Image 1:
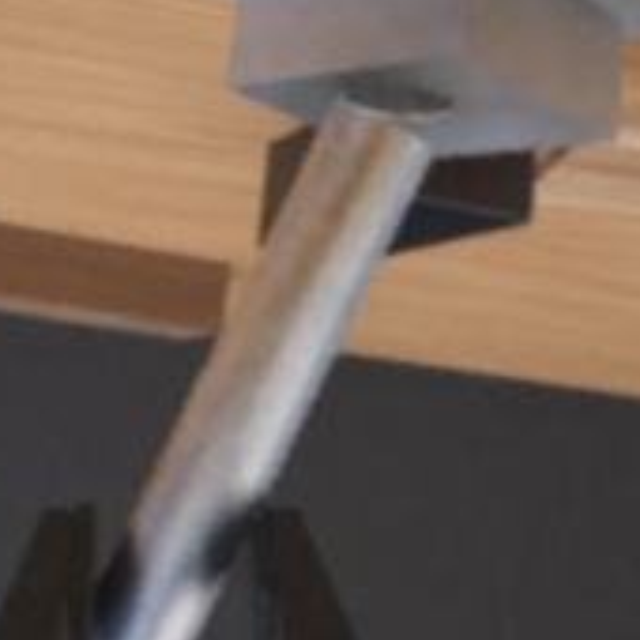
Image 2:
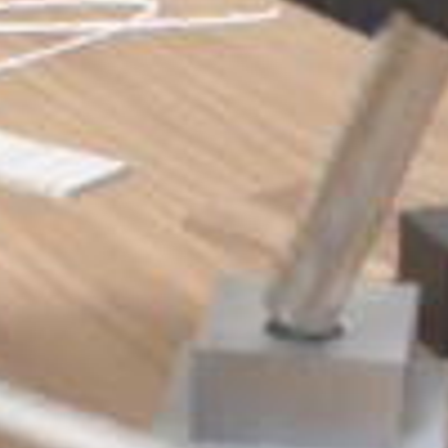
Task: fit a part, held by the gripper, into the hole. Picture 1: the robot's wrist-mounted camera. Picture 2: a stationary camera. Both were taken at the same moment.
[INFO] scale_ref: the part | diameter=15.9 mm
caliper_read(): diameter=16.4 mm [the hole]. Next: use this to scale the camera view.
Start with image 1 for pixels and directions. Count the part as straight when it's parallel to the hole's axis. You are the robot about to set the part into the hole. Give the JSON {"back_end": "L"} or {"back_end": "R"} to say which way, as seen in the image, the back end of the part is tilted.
{"back_end": "L"}
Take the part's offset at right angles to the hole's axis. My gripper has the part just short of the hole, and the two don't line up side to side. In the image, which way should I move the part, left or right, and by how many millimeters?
Right, 1.6 mm
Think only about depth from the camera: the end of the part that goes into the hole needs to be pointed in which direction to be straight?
Away from the camera
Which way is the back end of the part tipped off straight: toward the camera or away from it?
The back end is tipped away from the camera.
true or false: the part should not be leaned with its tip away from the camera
false
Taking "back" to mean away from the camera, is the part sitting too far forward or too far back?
too far forward
